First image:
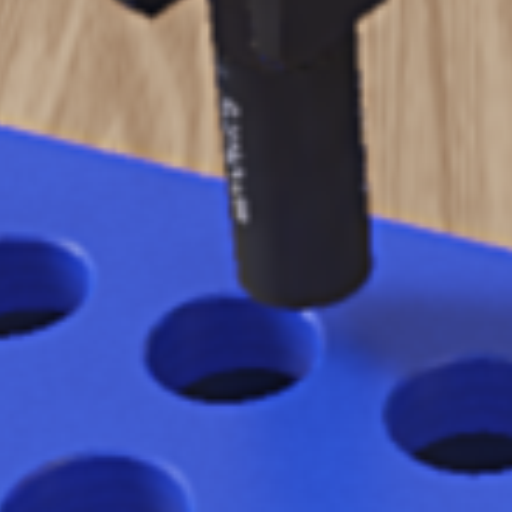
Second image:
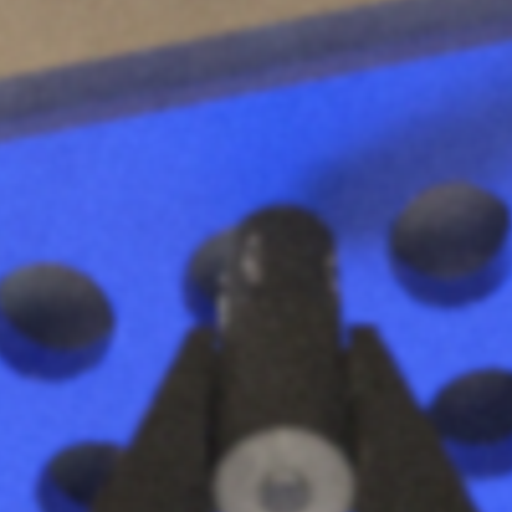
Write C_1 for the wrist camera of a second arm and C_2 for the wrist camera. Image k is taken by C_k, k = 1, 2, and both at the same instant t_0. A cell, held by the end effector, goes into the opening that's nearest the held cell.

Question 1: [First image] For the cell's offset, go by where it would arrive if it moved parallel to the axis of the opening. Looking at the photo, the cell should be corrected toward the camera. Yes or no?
Yes

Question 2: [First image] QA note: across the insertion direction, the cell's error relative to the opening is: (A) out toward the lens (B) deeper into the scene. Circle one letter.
B

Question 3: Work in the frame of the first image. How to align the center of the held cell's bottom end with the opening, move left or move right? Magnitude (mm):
Left, 6 mm

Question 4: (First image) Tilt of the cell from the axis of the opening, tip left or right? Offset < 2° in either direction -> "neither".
neither
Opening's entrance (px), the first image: (233,345)
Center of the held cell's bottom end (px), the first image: (305,272)
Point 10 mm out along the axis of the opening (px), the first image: (221,239)
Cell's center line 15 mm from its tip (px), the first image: (290,105)
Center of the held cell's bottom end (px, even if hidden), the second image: (281,253)
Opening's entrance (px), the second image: (251,287)
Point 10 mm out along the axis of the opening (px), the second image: (250,329)
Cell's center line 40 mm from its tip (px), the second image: (284,461)
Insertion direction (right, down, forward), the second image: [0.01, -0.20, 0.98]
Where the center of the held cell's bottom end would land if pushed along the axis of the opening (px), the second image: (281,234)
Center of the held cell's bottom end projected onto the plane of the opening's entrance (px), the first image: (309,321)

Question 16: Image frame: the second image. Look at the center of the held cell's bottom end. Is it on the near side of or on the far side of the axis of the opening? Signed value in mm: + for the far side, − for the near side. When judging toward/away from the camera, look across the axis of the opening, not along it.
-6

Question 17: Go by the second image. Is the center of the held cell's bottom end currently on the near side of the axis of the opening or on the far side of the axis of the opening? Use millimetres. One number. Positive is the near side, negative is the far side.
6

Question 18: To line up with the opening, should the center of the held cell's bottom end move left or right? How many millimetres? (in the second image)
Left, 3 mm

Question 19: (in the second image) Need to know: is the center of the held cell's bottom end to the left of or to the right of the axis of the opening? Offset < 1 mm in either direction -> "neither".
Right
